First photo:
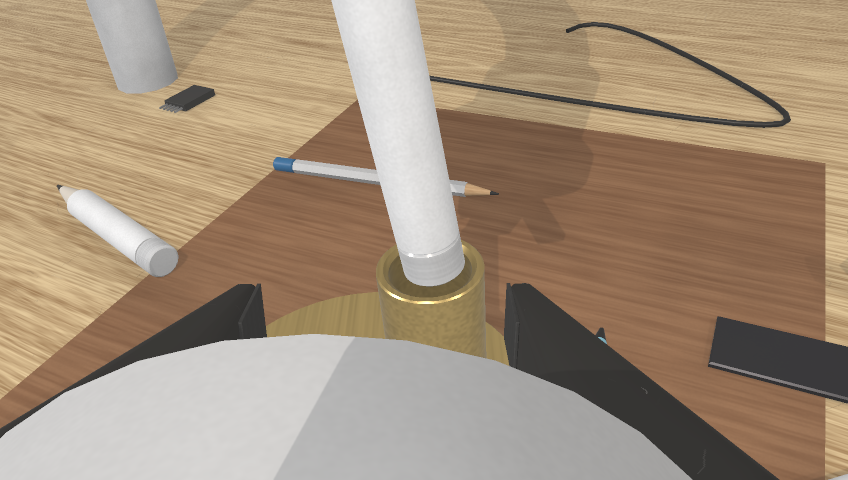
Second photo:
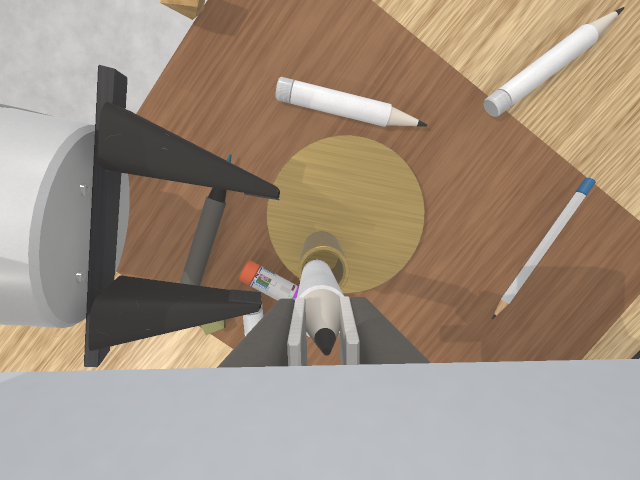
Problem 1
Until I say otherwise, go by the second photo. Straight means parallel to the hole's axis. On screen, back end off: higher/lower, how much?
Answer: Higher, 6°
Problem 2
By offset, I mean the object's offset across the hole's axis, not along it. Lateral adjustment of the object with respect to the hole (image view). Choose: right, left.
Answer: Right
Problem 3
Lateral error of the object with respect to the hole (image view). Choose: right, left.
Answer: Left
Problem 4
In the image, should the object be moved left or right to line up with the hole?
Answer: Right
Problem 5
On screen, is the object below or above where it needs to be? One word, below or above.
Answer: below
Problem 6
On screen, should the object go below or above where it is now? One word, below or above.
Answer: above
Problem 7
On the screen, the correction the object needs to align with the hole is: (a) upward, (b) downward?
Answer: (a) upward
